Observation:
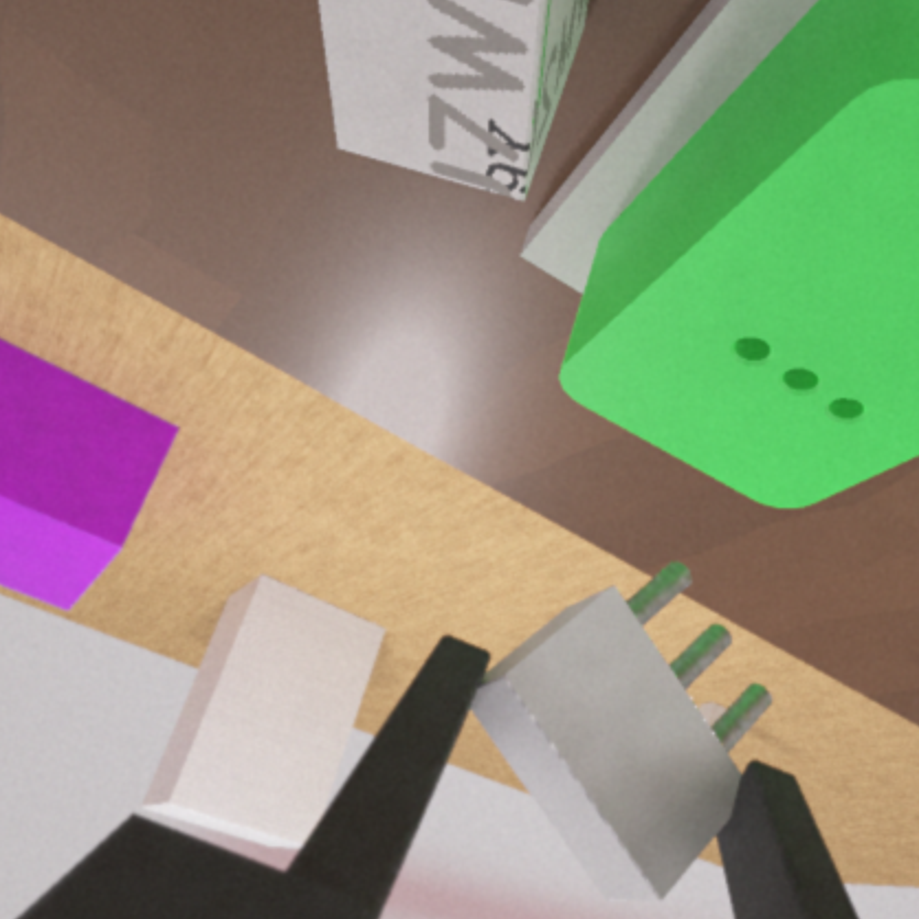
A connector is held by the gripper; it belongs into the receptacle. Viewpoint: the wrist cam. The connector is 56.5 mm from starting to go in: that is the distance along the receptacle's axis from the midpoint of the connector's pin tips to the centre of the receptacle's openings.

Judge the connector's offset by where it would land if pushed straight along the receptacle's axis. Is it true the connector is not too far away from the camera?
Yes
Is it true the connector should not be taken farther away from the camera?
No
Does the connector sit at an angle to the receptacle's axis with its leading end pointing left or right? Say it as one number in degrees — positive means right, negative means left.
25
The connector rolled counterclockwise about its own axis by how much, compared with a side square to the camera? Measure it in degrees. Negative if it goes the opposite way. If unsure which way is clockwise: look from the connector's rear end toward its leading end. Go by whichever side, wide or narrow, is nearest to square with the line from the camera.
-17
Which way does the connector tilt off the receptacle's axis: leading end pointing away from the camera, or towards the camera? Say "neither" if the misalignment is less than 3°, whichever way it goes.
Away
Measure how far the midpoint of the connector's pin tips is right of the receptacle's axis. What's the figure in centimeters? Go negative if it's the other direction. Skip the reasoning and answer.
-0.61
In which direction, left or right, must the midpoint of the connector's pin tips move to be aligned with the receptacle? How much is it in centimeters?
Right, 0.61 cm
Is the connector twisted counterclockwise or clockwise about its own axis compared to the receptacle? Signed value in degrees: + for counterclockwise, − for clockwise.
-2
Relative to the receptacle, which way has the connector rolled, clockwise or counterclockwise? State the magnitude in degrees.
Clockwise, 2°
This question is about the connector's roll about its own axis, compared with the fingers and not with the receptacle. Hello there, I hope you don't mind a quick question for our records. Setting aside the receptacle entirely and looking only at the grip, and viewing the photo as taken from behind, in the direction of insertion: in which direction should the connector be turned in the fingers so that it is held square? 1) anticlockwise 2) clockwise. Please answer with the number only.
1
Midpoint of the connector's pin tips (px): [720, 635]
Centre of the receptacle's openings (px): [800, 382]
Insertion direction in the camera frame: [0.22, -0.89, 0.40]
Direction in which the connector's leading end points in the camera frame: [0.62, -0.50, 0.60]
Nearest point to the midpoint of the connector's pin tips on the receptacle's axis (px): [754, 654]
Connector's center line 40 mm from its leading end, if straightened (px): [673, 884]
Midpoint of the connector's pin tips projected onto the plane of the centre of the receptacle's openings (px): [770, 359]
